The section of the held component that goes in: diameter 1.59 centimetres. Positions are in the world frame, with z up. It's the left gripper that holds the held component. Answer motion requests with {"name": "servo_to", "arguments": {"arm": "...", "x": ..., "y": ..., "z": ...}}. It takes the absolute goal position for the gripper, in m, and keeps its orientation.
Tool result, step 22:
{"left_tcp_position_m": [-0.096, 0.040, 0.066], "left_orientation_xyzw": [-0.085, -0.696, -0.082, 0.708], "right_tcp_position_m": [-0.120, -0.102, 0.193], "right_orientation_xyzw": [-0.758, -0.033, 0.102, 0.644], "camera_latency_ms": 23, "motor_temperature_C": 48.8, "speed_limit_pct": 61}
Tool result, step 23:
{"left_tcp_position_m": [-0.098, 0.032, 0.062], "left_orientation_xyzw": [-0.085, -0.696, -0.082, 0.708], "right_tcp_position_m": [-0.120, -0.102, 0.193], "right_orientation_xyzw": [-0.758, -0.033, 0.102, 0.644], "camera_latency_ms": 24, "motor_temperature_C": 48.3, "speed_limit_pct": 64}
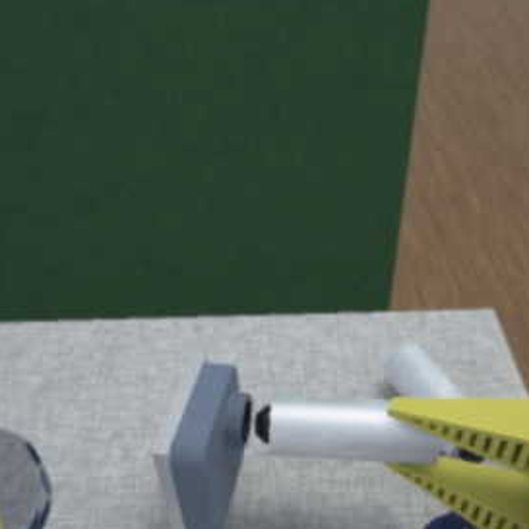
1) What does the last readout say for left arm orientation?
[-0.085, -0.696, -0.082, 0.708]
